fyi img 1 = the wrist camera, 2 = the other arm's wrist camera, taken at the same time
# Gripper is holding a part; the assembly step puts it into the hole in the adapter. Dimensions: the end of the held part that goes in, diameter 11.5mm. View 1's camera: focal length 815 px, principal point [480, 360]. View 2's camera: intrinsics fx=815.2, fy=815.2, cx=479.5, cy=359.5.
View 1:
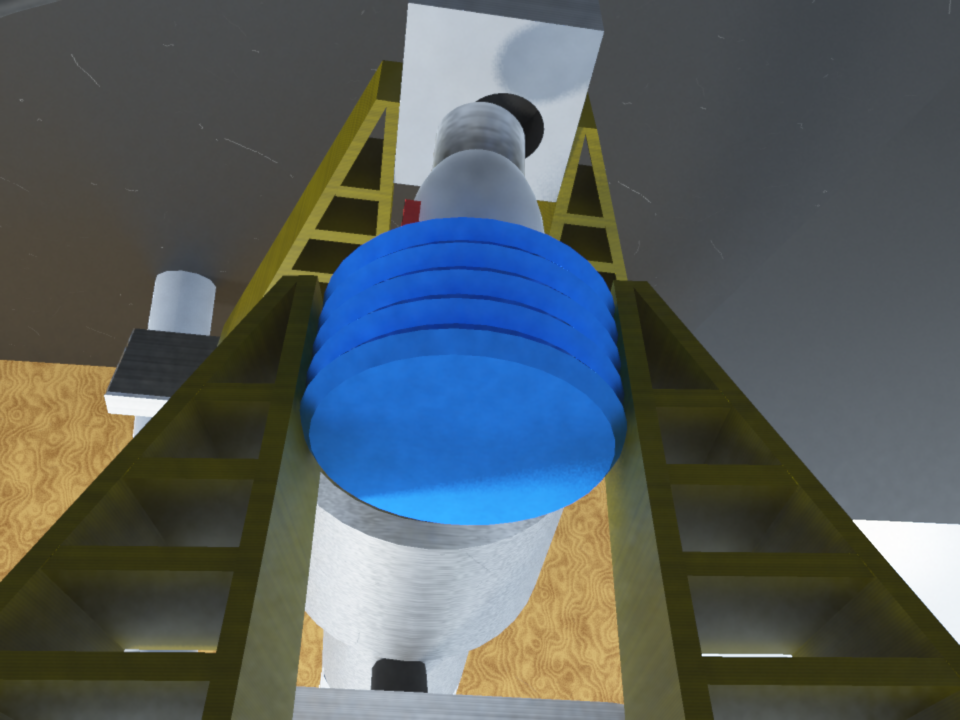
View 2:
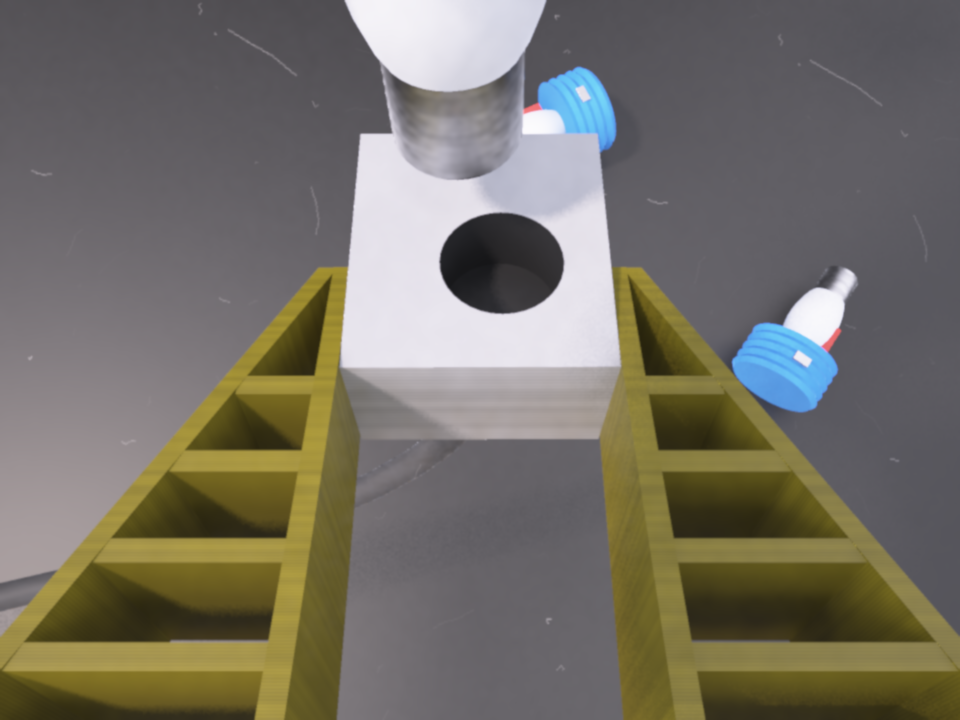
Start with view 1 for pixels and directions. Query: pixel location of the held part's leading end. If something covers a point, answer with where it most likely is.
[480, 139]
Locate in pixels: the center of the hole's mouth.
[501, 130]
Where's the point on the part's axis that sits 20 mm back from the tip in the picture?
[474, 244]
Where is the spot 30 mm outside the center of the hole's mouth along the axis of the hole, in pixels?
[505, 277]
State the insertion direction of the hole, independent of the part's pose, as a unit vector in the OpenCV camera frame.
[0.00, -0.77, 0.64]
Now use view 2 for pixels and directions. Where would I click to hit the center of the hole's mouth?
[501, 261]
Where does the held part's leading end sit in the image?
[458, 132]
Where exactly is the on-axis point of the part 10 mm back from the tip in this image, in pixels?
[451, 39]
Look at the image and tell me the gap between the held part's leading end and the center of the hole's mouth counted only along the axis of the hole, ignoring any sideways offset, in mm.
11.1
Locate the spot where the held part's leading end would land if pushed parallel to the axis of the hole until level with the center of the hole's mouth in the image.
[460, 213]
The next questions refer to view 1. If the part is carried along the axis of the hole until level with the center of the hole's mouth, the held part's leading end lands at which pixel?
[480, 90]
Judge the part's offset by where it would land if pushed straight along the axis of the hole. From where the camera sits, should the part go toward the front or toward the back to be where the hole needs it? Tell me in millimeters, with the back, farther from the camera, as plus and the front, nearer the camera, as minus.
+6.5 mm
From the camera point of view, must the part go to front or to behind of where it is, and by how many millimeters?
To behind, 6.5 mm
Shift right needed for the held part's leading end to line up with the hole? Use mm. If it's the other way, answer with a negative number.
+3.0
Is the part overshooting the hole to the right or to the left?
left
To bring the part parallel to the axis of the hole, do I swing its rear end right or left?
right
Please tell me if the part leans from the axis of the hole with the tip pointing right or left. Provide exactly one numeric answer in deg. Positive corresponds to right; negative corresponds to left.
+2
